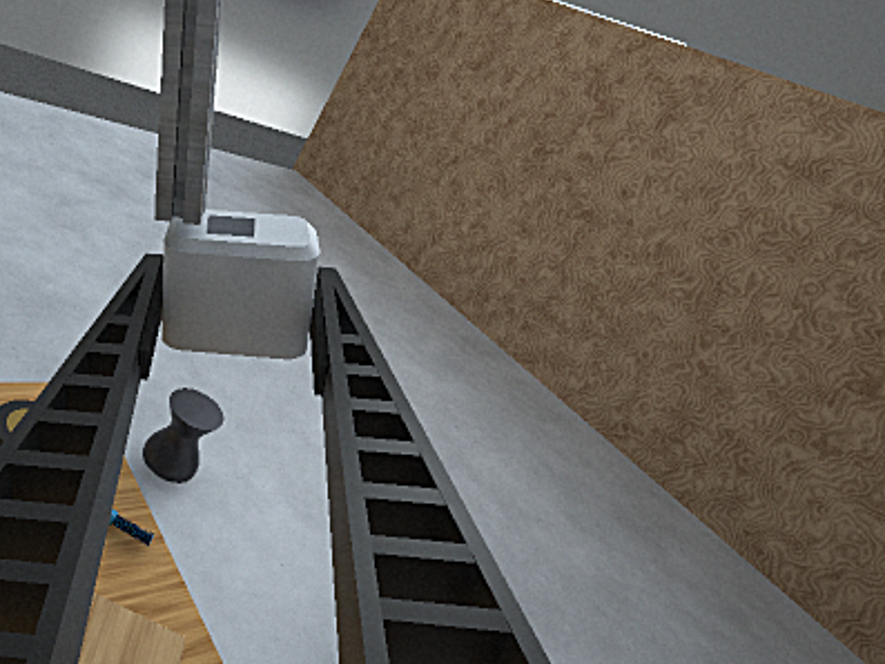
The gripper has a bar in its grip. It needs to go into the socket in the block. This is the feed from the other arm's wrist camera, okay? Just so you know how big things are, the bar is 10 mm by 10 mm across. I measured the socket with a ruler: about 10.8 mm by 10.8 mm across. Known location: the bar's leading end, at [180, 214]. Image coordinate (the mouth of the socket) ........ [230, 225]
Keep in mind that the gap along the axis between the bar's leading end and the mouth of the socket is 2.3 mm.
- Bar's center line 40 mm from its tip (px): [192, 28]
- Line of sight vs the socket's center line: 67°
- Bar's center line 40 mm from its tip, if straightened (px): [187, 28]
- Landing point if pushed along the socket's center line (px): [180, 223]
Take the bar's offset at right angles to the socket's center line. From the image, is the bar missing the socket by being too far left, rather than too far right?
Yes
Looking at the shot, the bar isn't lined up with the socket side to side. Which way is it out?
Left
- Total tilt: 2°
